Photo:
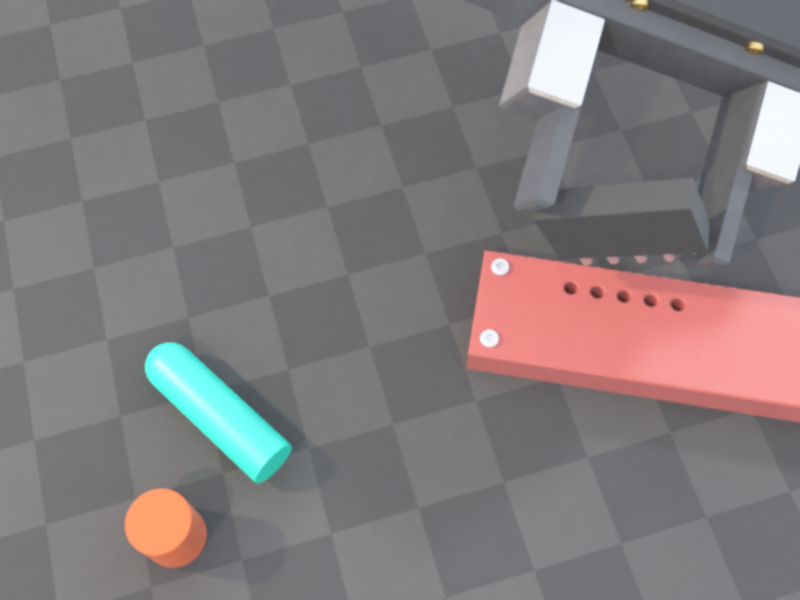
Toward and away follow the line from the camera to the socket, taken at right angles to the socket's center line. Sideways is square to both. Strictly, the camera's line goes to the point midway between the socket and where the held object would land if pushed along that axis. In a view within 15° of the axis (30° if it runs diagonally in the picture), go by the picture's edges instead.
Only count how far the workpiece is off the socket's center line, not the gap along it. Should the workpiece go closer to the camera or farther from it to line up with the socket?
Closer
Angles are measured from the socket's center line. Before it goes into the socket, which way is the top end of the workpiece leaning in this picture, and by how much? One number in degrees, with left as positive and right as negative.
23°
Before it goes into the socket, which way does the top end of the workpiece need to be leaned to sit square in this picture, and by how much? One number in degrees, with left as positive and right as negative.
-23°
